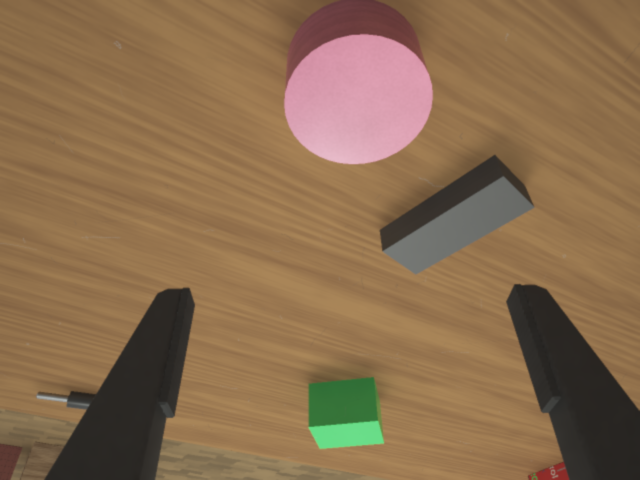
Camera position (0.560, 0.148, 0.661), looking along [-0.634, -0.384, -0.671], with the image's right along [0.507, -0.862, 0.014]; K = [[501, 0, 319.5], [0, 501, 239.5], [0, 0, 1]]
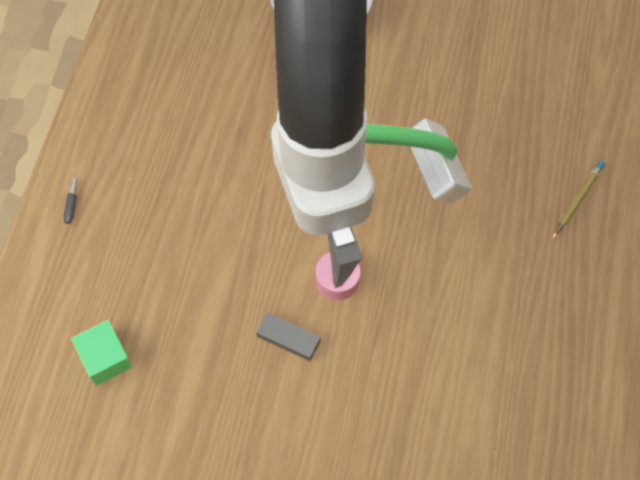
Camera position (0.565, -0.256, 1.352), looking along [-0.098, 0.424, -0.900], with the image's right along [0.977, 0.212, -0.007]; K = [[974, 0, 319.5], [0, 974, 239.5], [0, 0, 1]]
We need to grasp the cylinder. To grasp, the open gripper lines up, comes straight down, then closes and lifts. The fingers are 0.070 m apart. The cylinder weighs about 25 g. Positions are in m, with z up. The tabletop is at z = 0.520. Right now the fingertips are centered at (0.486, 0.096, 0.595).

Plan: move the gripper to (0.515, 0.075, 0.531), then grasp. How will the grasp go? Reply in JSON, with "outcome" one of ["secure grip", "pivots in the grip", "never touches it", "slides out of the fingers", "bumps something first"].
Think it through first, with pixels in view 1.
Open fingertips: (332, 83) and (575, 82)
Their height above the table: 0.011 m
Way in: a finger hits the cylinder at (328, 111).
Answer: {"outcome": "bumps something first"}
